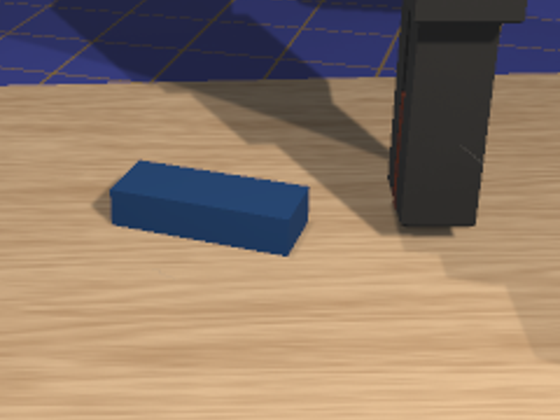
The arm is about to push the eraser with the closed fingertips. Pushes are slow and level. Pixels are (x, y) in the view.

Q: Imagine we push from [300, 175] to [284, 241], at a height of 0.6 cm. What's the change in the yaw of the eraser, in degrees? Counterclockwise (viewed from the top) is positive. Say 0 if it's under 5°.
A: -53

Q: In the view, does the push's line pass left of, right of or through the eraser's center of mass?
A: Right of it

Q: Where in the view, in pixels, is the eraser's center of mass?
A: [209, 205]

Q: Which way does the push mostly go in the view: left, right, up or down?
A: down
